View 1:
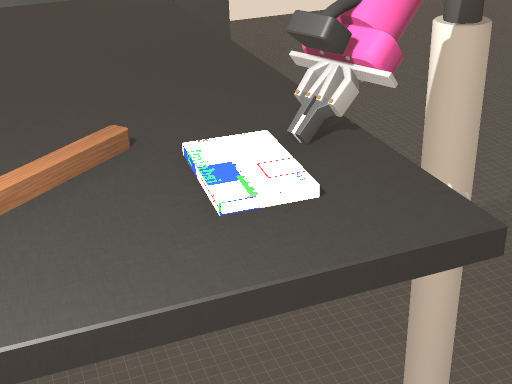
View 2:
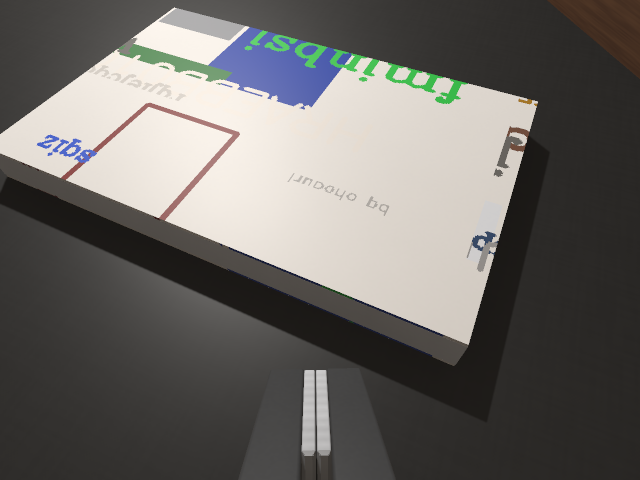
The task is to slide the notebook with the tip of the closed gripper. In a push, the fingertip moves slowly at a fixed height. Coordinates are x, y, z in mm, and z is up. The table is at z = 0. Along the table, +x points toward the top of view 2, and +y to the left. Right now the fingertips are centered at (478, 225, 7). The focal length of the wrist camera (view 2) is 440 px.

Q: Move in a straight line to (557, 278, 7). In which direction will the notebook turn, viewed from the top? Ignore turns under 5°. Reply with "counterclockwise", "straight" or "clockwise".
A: clockwise

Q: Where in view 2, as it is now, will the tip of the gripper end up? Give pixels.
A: (138, 138)

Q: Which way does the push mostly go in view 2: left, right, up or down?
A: up

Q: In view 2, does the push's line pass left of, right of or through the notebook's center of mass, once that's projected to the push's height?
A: Left of it
